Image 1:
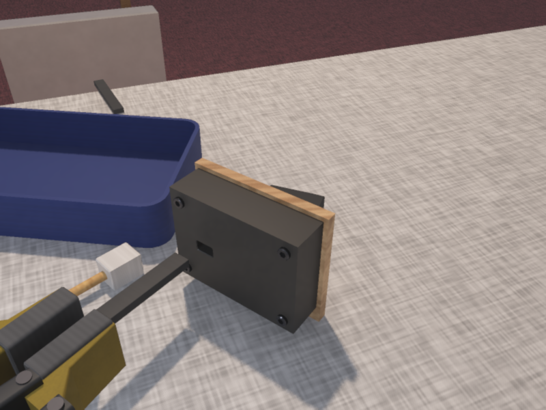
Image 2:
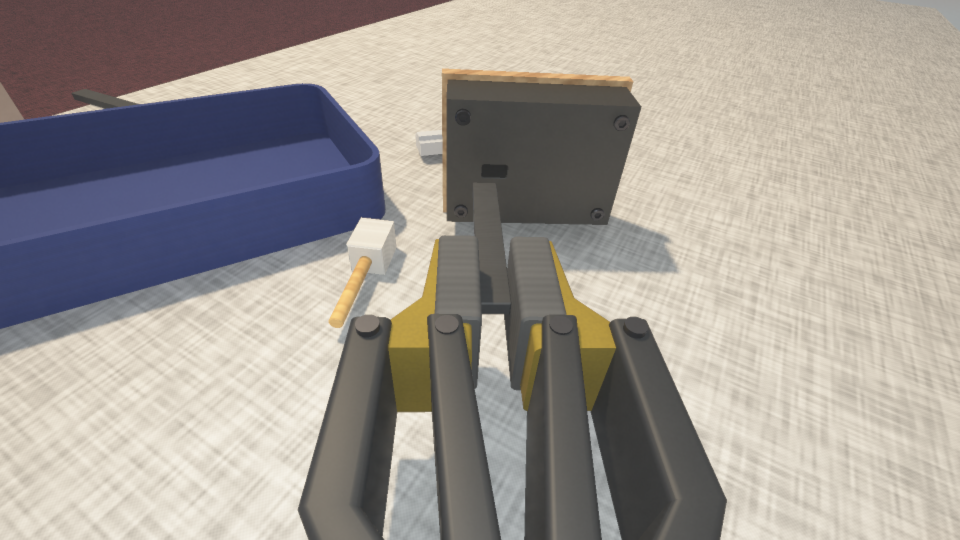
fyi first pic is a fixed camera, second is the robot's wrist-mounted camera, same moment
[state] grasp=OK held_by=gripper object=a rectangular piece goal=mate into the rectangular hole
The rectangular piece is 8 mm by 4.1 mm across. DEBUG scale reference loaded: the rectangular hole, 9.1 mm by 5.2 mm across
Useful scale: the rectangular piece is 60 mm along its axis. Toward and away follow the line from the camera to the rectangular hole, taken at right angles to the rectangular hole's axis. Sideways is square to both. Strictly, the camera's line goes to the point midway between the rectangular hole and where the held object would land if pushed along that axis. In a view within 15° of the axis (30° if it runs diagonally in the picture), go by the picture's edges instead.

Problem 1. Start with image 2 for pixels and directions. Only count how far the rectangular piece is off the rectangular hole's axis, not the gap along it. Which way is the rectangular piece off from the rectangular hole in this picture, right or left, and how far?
Left, 4.1 mm

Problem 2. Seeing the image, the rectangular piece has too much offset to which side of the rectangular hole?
The left

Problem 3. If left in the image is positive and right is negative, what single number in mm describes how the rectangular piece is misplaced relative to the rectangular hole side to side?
+4.1 mm

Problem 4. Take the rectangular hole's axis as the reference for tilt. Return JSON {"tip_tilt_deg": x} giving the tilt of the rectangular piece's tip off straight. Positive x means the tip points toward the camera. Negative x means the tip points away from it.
{"tip_tilt_deg": -2}
